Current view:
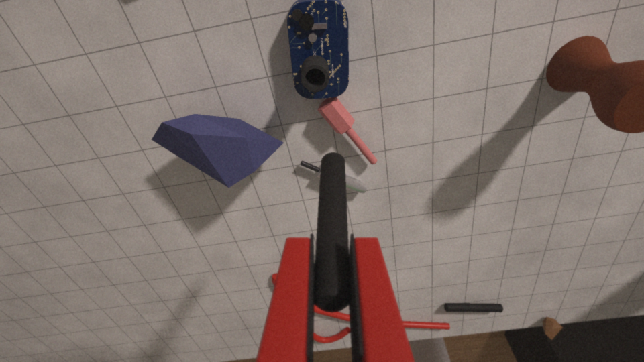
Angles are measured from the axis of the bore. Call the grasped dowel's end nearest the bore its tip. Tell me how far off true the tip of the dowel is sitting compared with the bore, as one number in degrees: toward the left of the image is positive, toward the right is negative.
-3°
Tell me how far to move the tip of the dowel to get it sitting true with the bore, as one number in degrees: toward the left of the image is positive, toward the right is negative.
3°
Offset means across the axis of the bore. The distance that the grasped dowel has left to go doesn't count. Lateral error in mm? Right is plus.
6 mm
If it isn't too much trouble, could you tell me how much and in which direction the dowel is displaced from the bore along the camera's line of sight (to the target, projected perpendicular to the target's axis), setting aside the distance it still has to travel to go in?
4 mm away from the camera
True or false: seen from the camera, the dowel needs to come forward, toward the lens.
True
